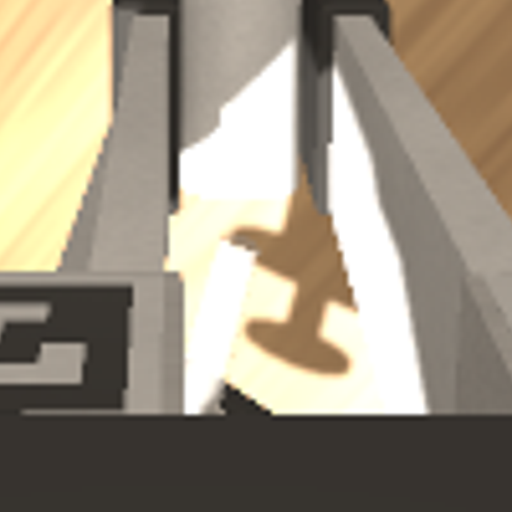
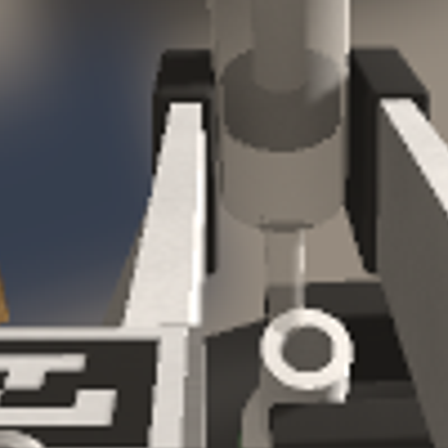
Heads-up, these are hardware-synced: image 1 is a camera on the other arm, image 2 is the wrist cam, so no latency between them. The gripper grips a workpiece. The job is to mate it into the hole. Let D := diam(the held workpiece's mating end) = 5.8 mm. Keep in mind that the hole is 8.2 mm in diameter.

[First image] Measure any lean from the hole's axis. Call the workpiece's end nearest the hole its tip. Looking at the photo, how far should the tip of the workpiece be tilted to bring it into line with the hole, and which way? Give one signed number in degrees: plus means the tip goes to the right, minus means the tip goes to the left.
-14.4°
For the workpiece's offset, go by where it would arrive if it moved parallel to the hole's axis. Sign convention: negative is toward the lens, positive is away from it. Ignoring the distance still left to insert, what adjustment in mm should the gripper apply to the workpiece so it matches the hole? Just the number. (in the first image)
-3.4
